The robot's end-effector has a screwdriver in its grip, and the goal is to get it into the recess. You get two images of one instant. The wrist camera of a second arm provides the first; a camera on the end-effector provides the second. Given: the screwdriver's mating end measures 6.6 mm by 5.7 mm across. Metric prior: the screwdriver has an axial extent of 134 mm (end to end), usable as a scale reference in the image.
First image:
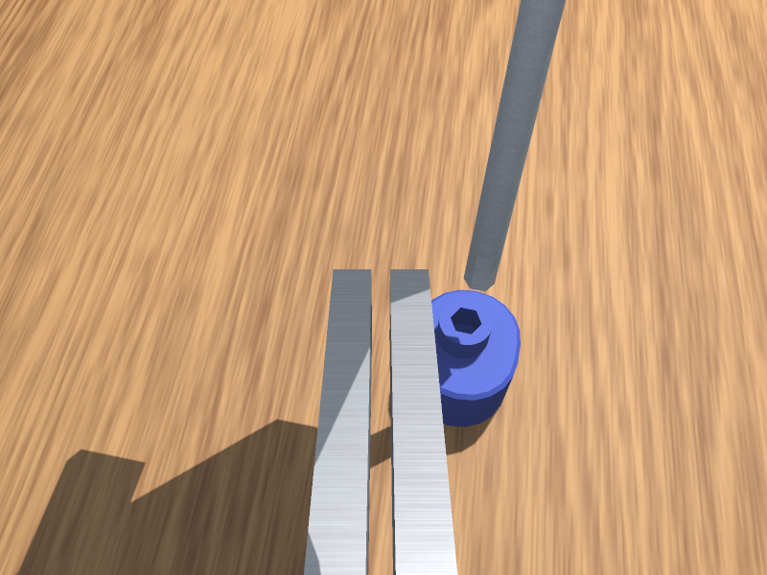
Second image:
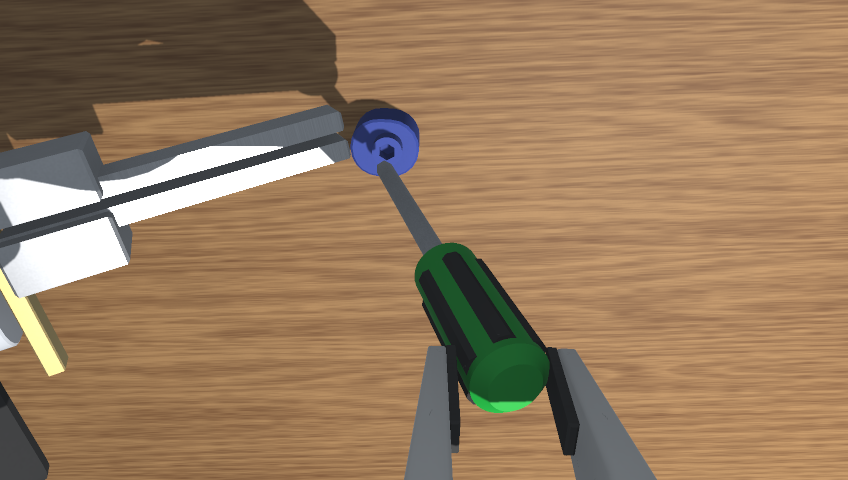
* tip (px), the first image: (478, 282)
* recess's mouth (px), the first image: (466, 320)
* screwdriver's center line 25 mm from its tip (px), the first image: (500, 185)
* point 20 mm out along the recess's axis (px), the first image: (476, 276)
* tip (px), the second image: (383, 167)
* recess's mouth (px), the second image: (386, 151)
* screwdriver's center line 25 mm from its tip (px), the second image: (398, 191)
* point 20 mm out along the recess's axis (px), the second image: (383, 168)
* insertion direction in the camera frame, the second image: [0.01, -0.44, 0.90]
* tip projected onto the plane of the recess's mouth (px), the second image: (386, 153)
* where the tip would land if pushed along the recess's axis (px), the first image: (469, 321)
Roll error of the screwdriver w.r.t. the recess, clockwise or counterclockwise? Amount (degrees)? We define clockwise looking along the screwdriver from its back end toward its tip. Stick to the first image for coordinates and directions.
2° counterclockwise
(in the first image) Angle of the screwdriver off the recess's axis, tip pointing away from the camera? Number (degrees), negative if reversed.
-16
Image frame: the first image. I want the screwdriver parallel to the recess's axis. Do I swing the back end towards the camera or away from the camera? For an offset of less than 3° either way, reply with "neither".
towards
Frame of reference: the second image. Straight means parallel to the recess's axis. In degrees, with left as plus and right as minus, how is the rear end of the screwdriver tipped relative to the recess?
-15°
